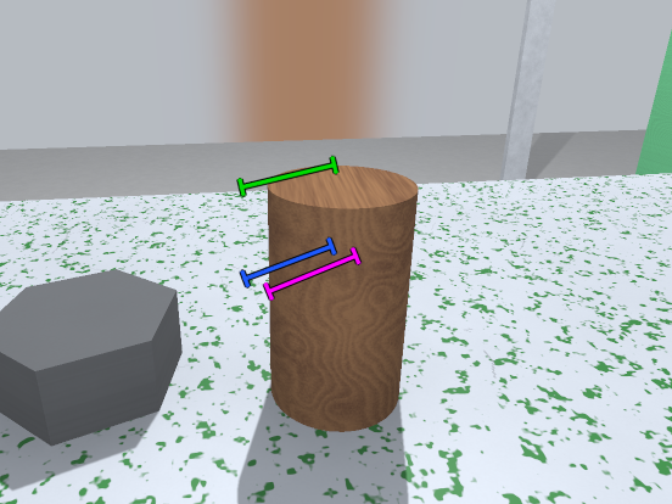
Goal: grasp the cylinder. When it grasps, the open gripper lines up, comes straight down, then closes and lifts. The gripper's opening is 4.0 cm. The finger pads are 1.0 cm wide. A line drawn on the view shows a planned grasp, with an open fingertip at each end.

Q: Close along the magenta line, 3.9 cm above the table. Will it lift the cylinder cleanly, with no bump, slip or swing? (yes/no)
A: no
